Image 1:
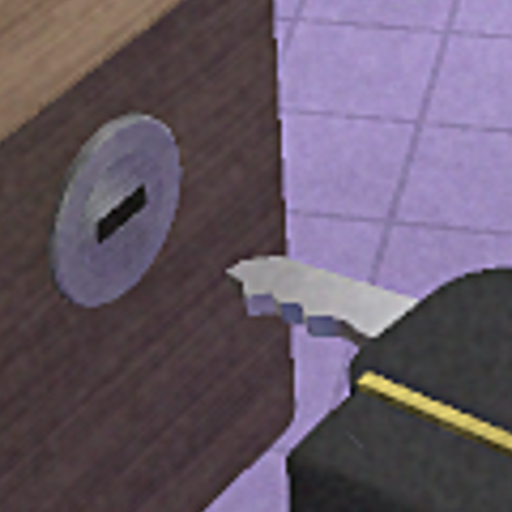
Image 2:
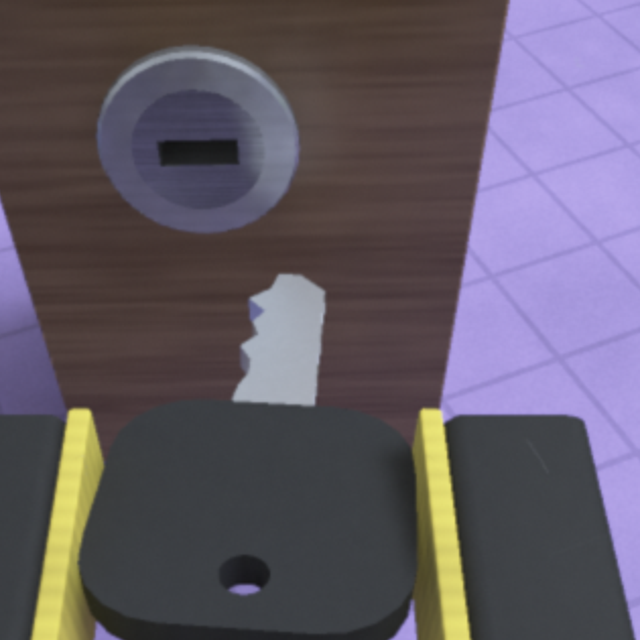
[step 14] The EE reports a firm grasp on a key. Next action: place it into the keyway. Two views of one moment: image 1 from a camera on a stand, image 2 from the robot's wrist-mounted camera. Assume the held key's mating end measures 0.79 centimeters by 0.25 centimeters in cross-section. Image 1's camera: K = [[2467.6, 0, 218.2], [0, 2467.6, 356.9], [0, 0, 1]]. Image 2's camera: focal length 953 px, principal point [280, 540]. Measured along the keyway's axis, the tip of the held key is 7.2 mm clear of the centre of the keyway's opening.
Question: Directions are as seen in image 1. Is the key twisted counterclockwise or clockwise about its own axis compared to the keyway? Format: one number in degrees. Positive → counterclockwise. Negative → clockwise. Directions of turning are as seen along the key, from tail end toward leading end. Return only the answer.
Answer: -1

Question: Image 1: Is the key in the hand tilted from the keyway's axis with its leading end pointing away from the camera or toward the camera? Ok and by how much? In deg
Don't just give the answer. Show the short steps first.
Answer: If it were straight, the key would be seen about 61° from end-on
It's seen about 50° from end-on
Its tail end leans 61 - 50 = 11° toward the camera, so its leading end points away from the camera
So: Away, 11°

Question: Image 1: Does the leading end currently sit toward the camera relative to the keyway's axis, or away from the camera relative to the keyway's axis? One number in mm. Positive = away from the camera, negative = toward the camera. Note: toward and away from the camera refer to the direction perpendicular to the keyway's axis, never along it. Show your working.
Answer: Image 1: leading end at [235, 276], keyway at [121, 214]
Image 2: leading end at [289, 284], keyway at [198, 152]
Let g be the gap along the axis, d the offset away from image 1's camera, and s the offset downward in image 1
s ≈ 1.3 mm
In image 1 it looks 13.9 mm out along the axis: 0.85 g + 0.53 d = 13.9
In image 2 it looks 11.0 mm across the axis (right is positive): 0.8 d - 0.6 s = 11.0
Solving: g = 7.2 mm, d = 14.7 mm
So: 14.7

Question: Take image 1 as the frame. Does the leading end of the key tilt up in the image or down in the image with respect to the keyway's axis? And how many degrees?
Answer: Down, 4°
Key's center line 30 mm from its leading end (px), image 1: [454, 348]
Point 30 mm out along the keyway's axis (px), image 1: [360, 315]
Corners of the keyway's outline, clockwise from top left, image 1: [94, 223], [144, 181], [147, 204], [97, 246]
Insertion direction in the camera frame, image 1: [-0.80, -0.36, 0.48]
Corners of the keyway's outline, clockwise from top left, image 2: [156, 140], [237, 138], [239, 164], [160, 166]
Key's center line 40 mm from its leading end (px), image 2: [250, 548]
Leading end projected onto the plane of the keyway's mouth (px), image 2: [289, 241]
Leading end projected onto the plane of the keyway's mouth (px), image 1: [183, 254]
